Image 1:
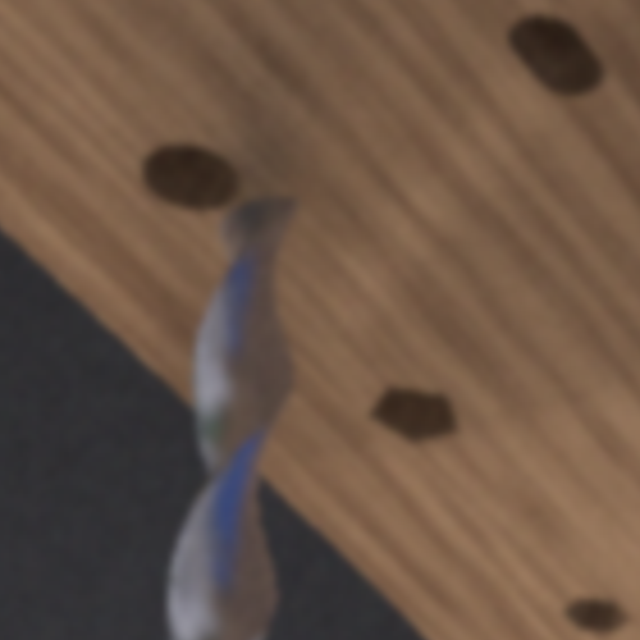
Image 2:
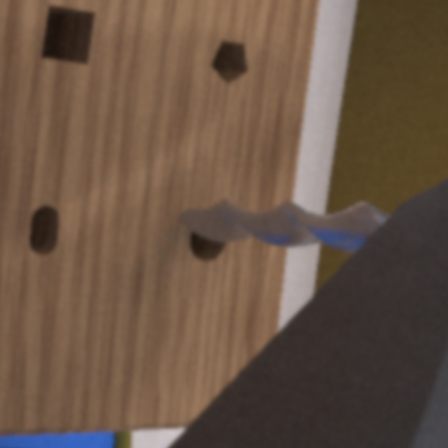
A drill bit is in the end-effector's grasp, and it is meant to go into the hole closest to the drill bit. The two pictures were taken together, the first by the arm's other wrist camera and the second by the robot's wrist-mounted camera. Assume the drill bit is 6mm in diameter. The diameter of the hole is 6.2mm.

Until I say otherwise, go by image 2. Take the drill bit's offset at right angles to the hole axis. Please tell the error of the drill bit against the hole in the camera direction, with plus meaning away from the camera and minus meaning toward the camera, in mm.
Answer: -3.7 mm
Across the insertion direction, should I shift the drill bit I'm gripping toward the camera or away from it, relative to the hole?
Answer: I should shift it away from the camera.
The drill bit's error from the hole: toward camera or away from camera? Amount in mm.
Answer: Toward camera, 3.7 mm.
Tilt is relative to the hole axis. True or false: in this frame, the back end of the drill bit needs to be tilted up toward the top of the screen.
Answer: False
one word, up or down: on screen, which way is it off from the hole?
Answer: up
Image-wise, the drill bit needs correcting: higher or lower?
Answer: Lower
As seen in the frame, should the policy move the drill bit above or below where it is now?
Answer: Below
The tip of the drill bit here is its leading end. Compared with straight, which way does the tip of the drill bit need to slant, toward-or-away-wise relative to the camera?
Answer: Toward the camera
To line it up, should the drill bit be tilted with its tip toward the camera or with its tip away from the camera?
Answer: Tilt it 2° with its tip toward the camera.
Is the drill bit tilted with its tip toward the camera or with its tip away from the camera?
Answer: It's tilted 2° with its tip away from the camera.
